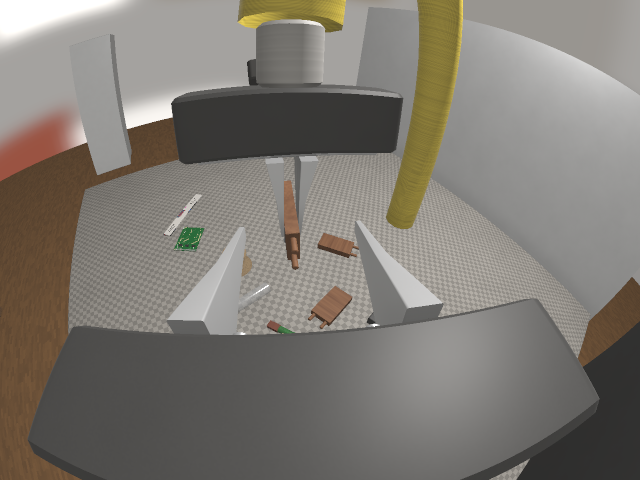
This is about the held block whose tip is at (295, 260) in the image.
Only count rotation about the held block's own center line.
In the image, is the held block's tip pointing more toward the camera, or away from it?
toward
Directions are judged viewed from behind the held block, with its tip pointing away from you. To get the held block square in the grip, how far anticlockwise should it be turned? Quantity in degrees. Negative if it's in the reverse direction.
3
